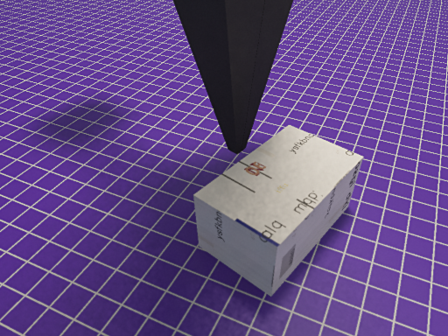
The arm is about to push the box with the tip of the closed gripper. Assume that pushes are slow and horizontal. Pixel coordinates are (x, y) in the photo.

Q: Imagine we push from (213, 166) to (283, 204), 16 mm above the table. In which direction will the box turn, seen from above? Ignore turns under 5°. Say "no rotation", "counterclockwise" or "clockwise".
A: no rotation

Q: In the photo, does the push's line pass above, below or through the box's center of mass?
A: Through it

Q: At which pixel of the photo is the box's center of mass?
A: (281, 201)

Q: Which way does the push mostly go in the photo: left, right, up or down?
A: right
